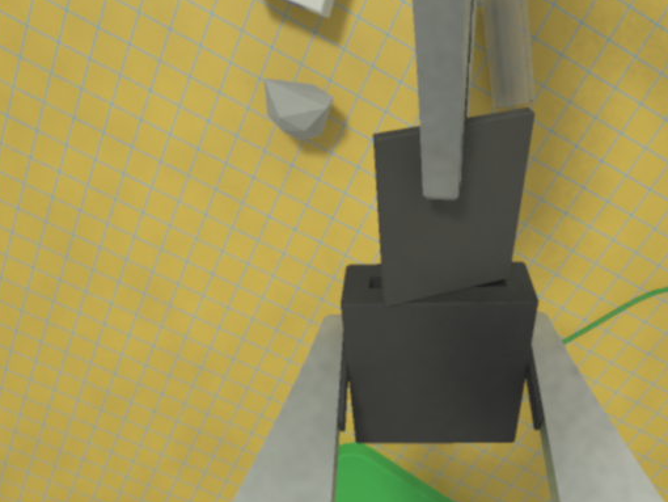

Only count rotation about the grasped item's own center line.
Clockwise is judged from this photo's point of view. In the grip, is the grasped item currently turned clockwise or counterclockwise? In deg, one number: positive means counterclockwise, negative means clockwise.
27
